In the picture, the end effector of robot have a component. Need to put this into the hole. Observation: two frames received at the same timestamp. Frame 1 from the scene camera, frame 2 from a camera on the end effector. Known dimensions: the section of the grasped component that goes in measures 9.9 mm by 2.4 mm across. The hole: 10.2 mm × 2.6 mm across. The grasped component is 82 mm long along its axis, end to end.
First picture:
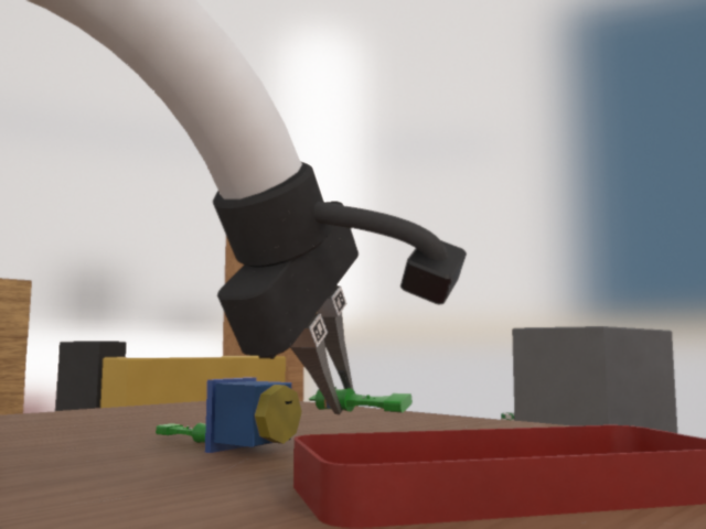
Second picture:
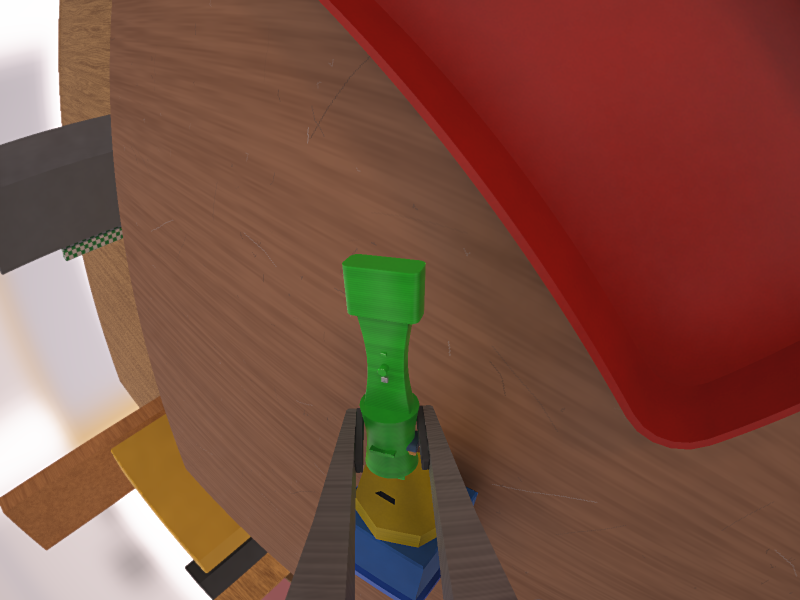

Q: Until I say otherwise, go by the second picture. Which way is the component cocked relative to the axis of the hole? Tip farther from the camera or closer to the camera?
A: Closer
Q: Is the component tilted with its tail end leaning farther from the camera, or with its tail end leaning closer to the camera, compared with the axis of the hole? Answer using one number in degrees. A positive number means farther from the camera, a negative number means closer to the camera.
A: 3
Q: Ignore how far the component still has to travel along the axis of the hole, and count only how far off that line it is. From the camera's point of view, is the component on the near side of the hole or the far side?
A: The near side.
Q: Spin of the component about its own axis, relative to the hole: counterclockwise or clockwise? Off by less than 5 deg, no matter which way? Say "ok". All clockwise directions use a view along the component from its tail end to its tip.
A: Counterclockwise
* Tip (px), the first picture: (311, 397)
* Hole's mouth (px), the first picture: (288, 402)
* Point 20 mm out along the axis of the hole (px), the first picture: (308, 403)
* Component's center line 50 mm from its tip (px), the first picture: (367, 400)
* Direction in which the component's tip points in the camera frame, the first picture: [-0.88, 0.05, 0.47]
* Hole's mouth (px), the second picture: (386, 497)
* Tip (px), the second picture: (392, 474)
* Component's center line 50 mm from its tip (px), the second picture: (387, 366)
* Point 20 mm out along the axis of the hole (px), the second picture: (387, 470)
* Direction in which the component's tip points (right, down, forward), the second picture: [0.02, 0.89, 0.46]
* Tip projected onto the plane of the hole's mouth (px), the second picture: (389, 512)
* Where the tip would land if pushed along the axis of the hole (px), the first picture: (284, 396)
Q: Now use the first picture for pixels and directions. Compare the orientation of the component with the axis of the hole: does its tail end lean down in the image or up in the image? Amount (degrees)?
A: 0 deg
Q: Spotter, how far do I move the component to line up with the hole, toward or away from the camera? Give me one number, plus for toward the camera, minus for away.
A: -6 mm
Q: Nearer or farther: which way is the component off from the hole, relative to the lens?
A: Nearer
